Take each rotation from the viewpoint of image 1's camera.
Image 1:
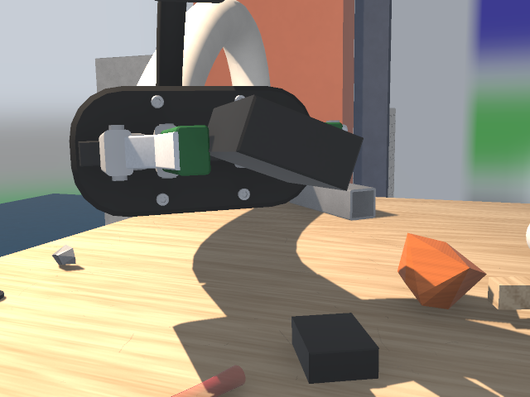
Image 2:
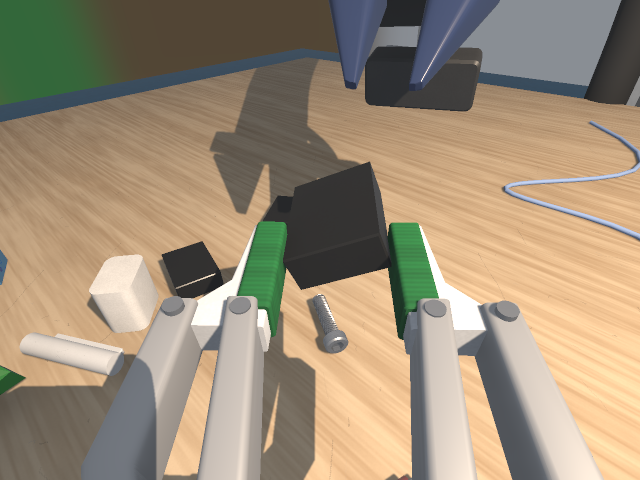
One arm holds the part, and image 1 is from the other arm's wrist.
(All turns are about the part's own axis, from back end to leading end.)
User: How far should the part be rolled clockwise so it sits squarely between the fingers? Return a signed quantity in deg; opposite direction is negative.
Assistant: -21

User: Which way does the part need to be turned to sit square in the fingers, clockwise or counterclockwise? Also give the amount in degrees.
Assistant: counterclockwise, 21 degrees
